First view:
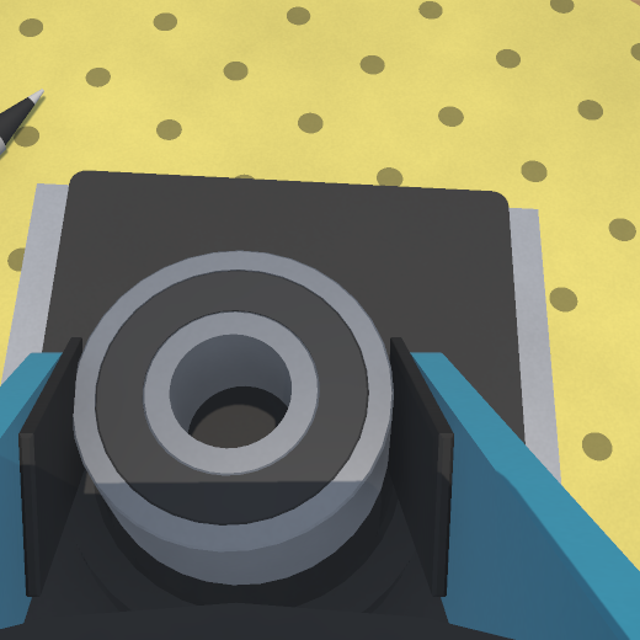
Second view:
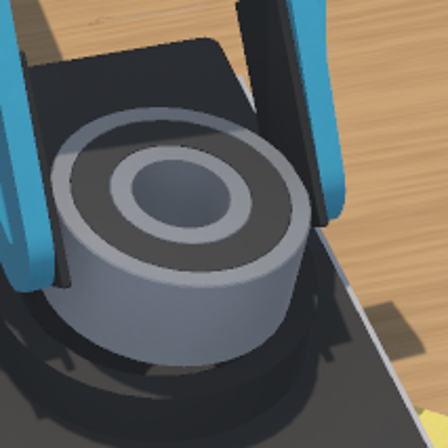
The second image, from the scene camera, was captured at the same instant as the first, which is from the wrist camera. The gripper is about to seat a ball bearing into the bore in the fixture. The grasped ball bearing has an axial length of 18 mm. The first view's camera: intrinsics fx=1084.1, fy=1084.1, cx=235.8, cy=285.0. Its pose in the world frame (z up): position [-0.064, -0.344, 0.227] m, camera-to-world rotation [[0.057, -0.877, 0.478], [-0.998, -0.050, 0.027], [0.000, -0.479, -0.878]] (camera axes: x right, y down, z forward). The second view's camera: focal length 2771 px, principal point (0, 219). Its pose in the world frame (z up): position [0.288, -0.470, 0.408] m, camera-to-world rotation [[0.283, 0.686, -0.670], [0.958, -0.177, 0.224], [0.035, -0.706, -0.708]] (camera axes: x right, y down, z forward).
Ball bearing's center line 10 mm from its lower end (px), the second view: (173, 229)
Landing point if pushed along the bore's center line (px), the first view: (242, 442)
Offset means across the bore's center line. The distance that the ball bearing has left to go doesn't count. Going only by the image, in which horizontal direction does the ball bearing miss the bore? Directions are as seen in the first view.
Leftward
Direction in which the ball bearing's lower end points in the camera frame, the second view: [-0.12, 0.73, 0.68]
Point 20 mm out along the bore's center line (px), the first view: (248, 403)
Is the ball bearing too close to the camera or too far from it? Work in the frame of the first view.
Too far
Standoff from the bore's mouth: 2 mm
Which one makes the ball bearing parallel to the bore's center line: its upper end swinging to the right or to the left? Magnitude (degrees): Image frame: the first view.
5 deg right
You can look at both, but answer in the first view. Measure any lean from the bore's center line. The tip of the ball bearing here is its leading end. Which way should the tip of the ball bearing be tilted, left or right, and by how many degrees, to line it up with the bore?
Left, 5 degrees
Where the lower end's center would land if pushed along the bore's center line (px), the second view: (162, 281)
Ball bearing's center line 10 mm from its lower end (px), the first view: (236, 412)
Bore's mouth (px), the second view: (153, 274)
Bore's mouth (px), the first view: (247, 455)
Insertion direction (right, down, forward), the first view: [0.00, 0.48, 0.88]
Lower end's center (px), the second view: (163, 272)
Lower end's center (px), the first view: (242, 437)
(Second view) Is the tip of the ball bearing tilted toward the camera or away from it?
toward
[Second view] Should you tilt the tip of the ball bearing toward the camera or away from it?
away
